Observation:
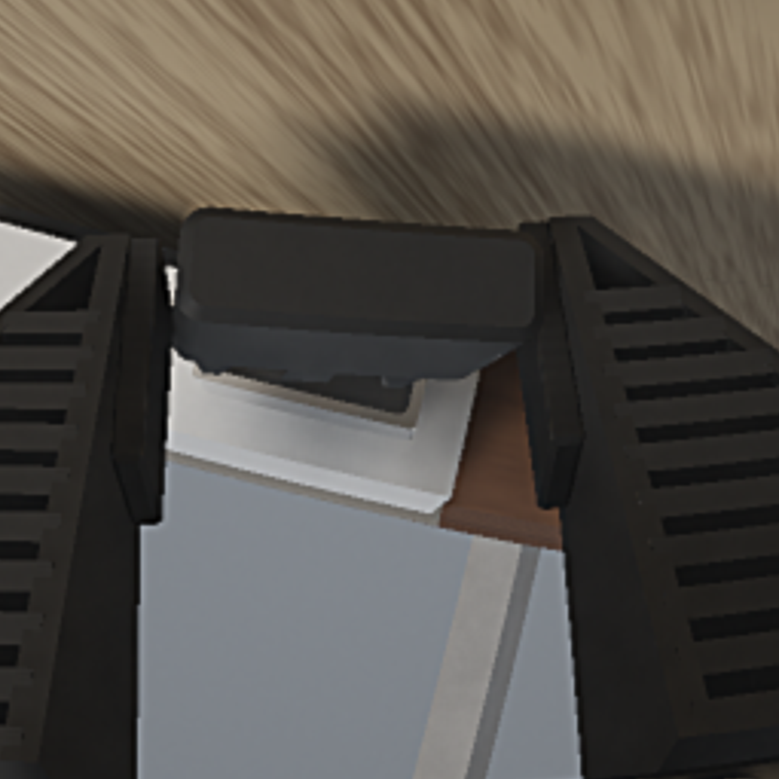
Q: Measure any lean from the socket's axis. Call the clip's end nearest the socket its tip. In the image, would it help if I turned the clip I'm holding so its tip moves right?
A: Yes
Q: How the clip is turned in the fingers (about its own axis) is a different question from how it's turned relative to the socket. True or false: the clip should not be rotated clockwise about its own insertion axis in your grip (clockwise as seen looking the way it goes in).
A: True
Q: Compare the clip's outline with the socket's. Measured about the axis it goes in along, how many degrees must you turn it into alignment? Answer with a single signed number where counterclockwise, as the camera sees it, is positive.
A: -11 degrees
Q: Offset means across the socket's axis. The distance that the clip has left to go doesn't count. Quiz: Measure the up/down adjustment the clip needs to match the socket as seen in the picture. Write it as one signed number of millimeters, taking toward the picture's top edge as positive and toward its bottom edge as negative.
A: +1.8 mm
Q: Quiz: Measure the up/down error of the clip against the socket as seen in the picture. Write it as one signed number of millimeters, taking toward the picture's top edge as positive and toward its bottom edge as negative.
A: -1.8 mm
